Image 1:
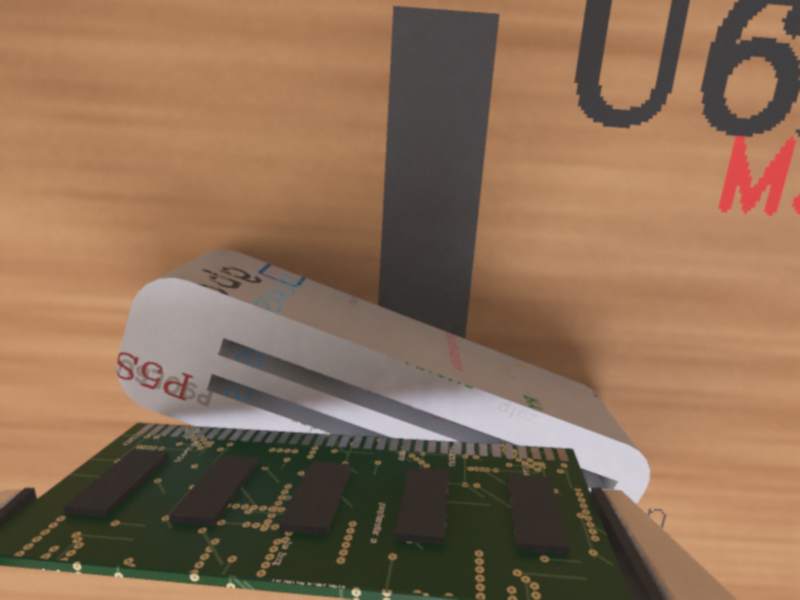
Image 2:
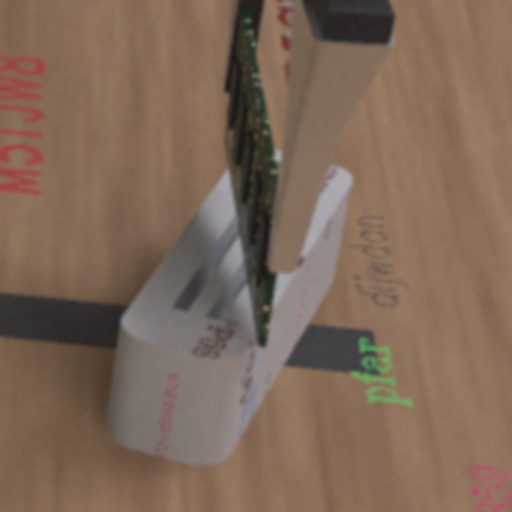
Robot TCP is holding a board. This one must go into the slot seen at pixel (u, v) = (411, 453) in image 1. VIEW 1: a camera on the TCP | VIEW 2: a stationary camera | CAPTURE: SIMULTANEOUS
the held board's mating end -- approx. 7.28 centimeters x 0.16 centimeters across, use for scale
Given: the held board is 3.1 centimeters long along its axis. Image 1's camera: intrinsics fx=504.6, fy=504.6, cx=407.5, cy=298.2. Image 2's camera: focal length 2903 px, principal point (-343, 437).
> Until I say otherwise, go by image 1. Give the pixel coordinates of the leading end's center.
(345, 438)
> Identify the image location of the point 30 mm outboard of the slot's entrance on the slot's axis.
(412, 595)
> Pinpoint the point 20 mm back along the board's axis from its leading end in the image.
(309, 518)
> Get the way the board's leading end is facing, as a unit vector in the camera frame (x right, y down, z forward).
[0.11, -0.24, 0.96]
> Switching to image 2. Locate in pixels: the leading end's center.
(244, 240)
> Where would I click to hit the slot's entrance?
(265, 240)
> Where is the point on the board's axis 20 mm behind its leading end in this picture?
(256, 155)
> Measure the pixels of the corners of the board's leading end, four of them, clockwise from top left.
(224, 146), (232, 146), (265, 343), (257, 343)
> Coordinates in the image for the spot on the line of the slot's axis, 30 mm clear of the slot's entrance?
(288, 107)
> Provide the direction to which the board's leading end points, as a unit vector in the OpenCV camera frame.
[0.01, 0.79, 0.62]
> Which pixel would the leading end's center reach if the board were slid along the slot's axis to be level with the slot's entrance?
(240, 263)
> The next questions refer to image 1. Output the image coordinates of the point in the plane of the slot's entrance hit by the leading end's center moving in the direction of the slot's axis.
(349, 421)
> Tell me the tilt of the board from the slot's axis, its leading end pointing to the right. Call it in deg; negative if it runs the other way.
7
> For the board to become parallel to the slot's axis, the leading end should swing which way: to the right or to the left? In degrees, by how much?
7 degrees left
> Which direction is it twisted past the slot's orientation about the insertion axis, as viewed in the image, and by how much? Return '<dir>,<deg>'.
counterclockwise,22
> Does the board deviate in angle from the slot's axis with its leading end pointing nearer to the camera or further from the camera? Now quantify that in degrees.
2 degrees further
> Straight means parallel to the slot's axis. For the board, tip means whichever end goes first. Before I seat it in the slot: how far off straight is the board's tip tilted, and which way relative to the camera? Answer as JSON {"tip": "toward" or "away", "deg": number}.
{"tip": "away", "deg": 2}
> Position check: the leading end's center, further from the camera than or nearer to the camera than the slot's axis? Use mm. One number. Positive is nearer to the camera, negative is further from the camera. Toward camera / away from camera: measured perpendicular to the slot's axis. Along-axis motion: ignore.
5.3
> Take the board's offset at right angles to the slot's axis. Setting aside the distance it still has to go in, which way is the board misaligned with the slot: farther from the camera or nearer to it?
Nearer
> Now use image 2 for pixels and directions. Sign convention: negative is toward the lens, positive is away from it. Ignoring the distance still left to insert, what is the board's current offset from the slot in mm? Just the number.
-11.9
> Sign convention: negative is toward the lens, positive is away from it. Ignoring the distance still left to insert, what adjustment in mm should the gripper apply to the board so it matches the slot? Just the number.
11.9
